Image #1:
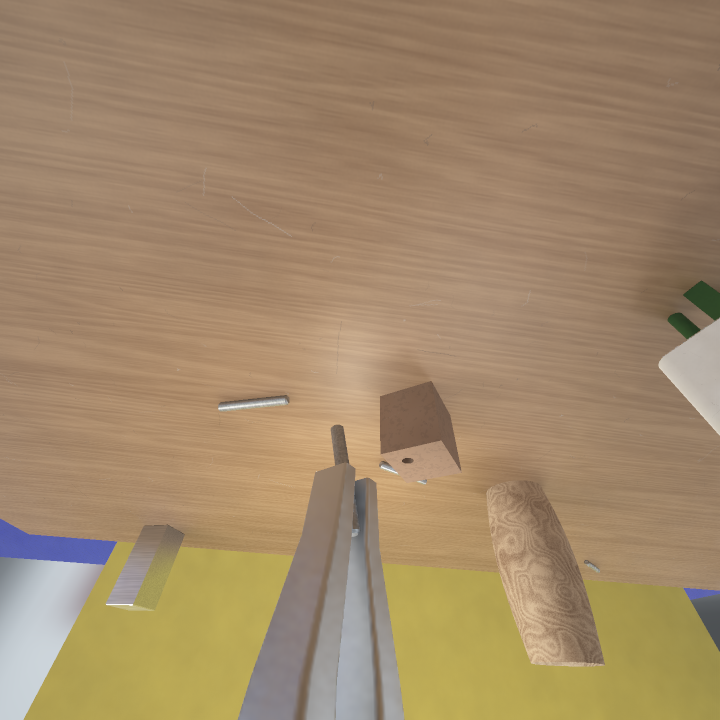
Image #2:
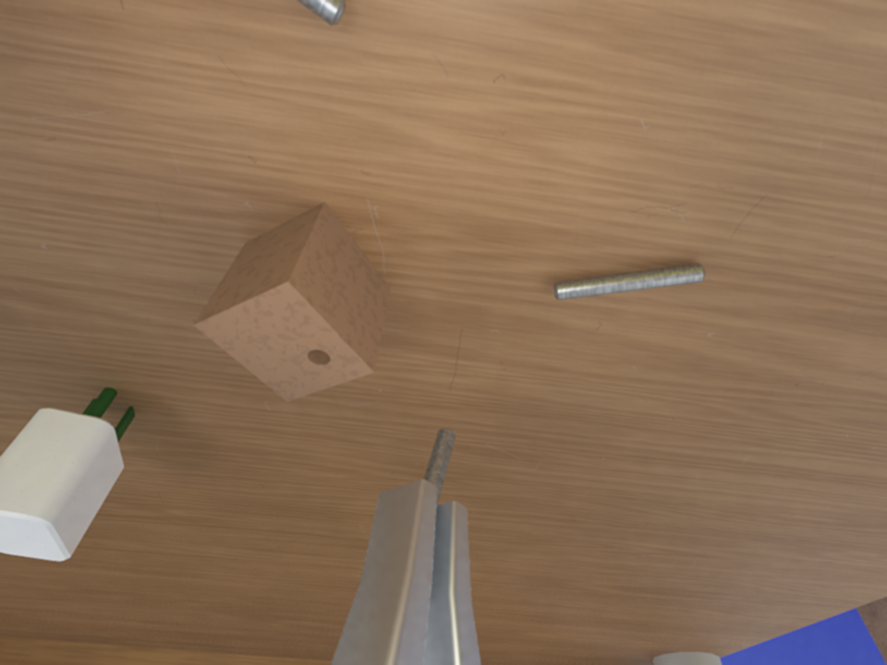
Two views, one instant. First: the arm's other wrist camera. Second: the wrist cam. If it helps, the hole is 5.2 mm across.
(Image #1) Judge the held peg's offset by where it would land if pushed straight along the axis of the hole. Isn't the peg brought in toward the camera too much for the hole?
Yes
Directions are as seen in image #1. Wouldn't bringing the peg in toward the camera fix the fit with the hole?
No
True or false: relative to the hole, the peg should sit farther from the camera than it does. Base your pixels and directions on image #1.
True
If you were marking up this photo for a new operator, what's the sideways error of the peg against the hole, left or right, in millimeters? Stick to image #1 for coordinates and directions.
Left, 29.2 mm
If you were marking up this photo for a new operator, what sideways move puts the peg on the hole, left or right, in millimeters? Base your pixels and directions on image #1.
Right, 29.2 mm
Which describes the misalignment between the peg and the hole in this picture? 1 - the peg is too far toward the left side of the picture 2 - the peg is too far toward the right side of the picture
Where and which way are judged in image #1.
1
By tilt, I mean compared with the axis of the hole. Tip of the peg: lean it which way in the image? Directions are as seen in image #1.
Right
